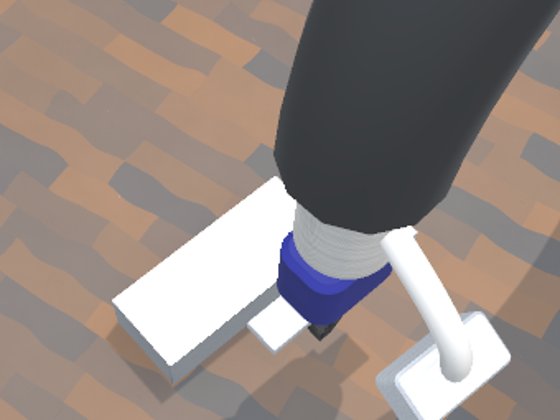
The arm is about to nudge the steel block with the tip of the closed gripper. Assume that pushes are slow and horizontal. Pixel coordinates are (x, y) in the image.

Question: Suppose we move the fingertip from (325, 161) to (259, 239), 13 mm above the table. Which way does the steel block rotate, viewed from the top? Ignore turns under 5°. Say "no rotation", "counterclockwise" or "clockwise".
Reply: no rotation
